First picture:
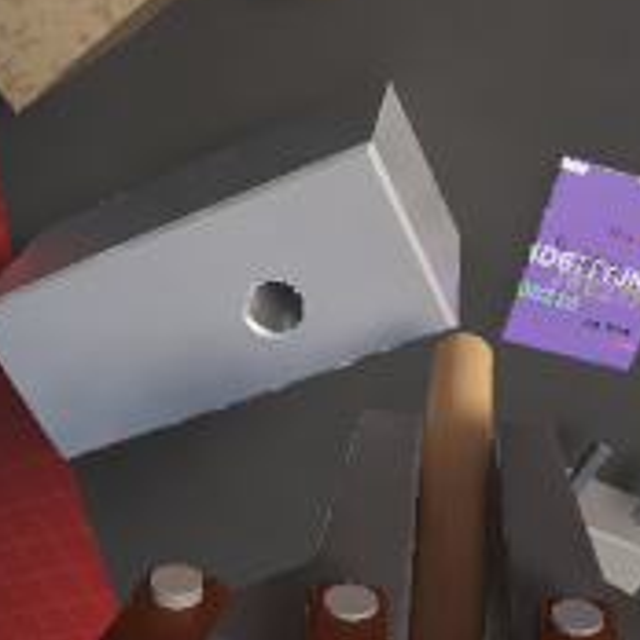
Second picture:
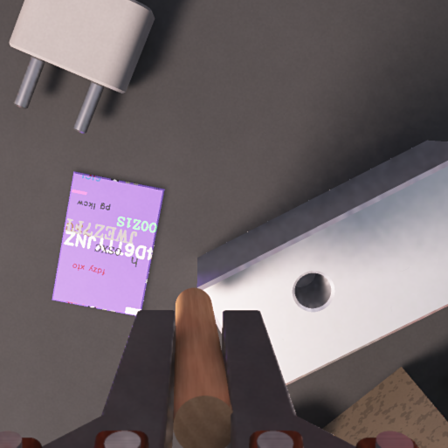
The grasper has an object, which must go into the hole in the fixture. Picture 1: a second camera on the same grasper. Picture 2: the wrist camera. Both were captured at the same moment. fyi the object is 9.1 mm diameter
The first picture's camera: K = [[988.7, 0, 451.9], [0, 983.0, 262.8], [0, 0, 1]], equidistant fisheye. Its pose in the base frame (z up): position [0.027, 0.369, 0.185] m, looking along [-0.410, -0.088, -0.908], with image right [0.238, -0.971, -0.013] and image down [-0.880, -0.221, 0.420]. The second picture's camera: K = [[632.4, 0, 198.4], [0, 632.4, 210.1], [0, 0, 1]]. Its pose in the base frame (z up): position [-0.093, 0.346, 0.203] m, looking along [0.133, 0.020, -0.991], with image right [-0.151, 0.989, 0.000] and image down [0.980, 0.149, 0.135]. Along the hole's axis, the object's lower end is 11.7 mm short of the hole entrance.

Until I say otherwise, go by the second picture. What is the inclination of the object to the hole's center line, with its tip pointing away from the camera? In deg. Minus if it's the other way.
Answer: 0.3
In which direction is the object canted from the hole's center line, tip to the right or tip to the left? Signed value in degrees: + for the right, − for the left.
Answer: -2.0
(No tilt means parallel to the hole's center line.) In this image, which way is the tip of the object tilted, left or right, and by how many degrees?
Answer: Left, 2.0 degrees
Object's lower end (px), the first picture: (462, 358)
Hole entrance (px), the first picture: (274, 309)
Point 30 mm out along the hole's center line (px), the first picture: (239, 406)
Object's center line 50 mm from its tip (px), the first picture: (446, 581)
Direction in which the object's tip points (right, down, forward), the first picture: [0.05, -0.43, 0.90]
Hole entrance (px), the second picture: (313, 291)
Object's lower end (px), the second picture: (193, 305)
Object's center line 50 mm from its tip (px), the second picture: (201, 385)
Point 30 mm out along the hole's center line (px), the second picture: (338, 327)
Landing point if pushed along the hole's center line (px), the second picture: (194, 293)
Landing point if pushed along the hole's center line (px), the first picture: (463, 323)
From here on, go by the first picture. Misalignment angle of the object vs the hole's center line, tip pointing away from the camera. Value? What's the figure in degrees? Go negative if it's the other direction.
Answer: -1.2
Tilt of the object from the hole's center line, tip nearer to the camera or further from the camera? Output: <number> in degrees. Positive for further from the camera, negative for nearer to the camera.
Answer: -1.2
